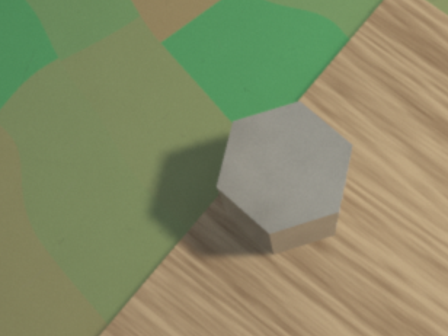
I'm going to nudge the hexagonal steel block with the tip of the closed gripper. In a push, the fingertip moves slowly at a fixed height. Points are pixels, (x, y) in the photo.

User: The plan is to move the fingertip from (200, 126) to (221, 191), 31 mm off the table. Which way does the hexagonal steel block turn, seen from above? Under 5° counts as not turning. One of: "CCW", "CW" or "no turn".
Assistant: CCW
